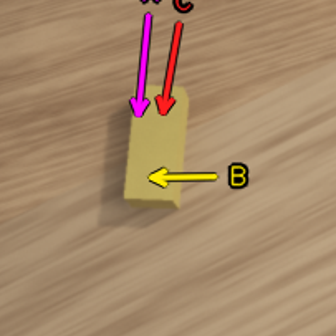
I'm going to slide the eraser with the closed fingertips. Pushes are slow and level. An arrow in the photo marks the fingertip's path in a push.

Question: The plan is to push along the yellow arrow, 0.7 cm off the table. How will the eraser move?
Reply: It slides, and turns clockwise by about 30° (seen from above).
